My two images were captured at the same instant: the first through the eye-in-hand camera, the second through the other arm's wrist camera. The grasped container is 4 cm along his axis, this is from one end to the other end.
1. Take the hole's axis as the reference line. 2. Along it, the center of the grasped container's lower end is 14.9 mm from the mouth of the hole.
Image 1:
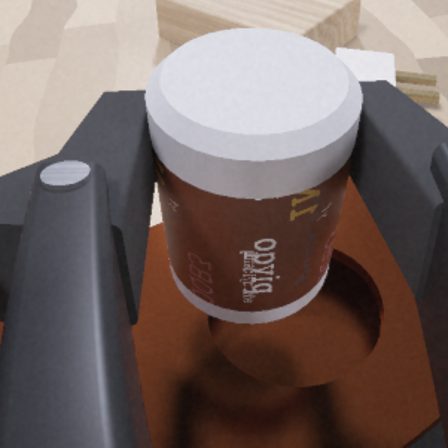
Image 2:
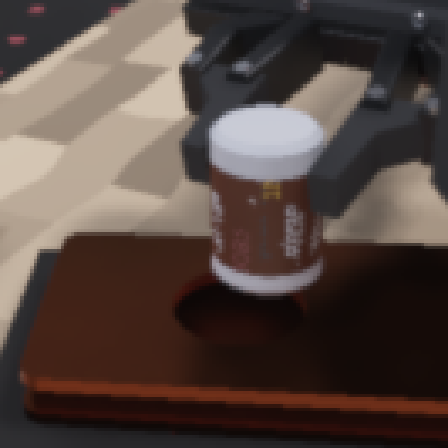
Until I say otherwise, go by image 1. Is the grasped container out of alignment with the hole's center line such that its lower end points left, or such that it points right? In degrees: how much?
Left, 1°
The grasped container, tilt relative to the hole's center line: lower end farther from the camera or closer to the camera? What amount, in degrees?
Farther, 2°
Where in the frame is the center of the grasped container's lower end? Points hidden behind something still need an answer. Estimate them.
(249, 261)
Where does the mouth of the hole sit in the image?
(296, 307)
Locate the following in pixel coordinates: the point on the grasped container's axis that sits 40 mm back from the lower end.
(254, 74)
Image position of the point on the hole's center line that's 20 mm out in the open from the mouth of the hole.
(303, 246)
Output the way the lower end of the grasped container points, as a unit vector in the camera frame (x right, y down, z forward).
[-0.01, 0.81, 0.58]
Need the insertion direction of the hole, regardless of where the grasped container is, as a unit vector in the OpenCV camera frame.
[0.01, 0.83, 0.56]
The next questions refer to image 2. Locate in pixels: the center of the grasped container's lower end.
(266, 269)
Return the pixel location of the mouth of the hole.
(238, 305)
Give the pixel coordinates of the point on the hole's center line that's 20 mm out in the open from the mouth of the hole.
(237, 240)
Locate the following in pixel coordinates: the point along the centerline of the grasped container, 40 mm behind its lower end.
(266, 125)
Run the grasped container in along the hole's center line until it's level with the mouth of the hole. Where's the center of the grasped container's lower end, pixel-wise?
(266, 319)
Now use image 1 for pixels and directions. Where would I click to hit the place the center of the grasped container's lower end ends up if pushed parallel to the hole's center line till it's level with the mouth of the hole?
(249, 305)
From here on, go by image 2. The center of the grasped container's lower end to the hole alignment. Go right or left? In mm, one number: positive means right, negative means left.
-7.4
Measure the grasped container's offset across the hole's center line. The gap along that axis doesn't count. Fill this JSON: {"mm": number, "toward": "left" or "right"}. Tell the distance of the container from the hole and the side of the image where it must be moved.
{"mm": 7.4, "toward": "left"}
